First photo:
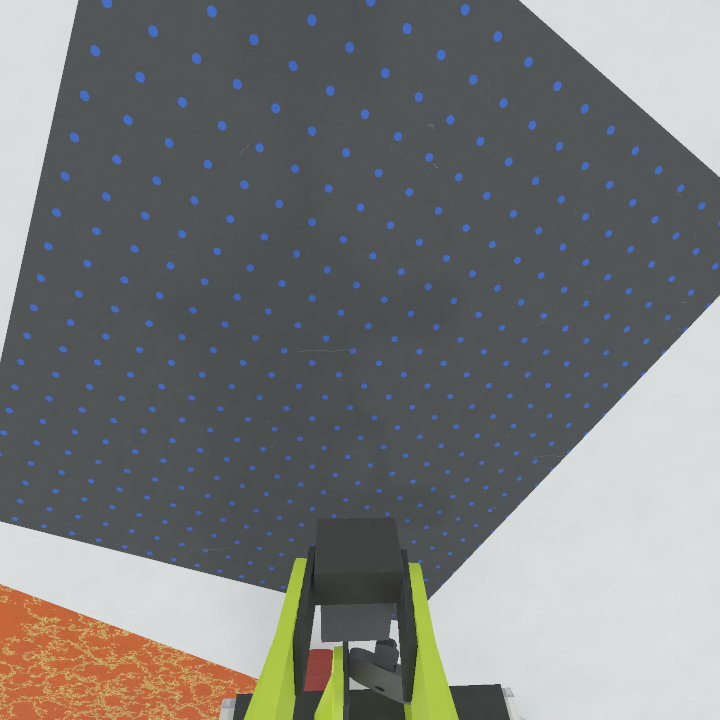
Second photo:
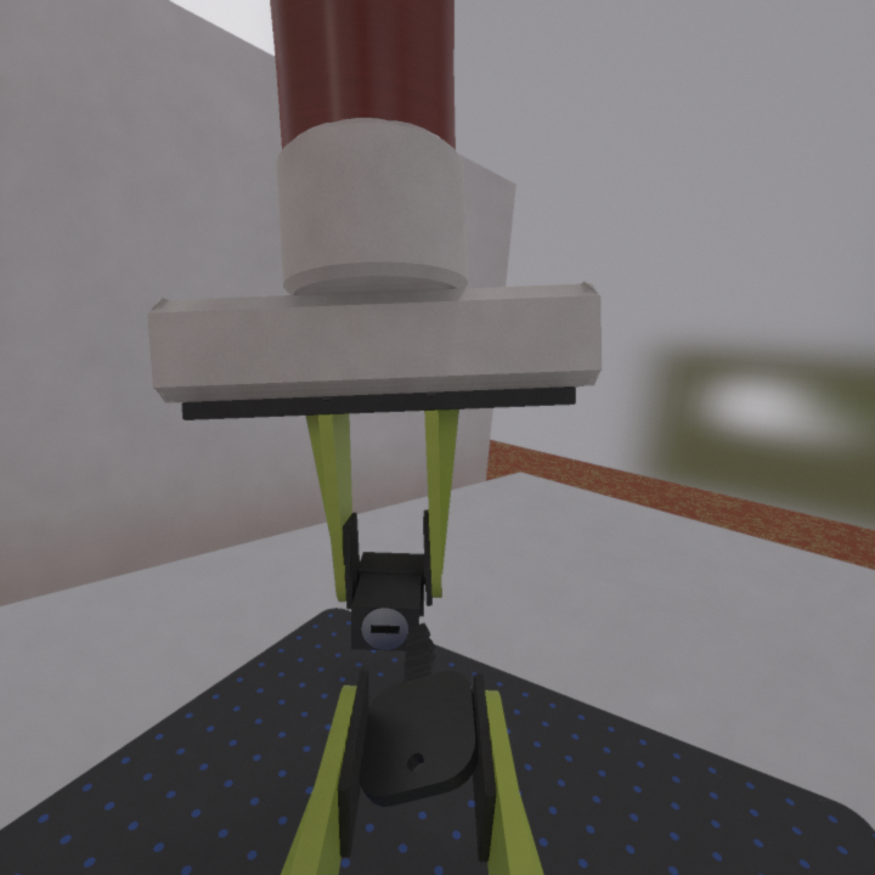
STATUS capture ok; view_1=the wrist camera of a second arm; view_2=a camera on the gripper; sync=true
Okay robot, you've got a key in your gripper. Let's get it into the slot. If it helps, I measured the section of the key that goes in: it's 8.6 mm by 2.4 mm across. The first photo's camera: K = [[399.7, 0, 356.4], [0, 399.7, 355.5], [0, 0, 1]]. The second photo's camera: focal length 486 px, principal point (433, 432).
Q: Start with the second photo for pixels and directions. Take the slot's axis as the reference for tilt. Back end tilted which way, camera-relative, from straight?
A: Away from the camera.
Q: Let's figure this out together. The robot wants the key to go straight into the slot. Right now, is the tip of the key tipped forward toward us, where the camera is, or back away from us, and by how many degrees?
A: Forward toward us, 9 degrees.
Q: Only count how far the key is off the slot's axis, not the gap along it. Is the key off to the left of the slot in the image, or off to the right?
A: It's off to the right.
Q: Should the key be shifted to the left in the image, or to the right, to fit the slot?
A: It should be shifted to the left.
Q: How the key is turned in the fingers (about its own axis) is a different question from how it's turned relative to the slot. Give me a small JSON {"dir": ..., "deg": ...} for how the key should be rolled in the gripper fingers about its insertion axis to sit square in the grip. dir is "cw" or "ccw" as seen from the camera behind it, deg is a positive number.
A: {"dir": "cw", "deg": 22}
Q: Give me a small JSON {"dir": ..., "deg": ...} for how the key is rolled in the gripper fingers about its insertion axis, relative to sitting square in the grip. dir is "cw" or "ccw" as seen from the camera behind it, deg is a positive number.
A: {"dir": "ccw", "deg": 22}
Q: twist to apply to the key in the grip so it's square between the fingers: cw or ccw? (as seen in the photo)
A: cw
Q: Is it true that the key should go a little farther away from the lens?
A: Yes
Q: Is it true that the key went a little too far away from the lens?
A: No
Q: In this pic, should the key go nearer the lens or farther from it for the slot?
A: Farther
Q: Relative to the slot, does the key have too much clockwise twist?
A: No.
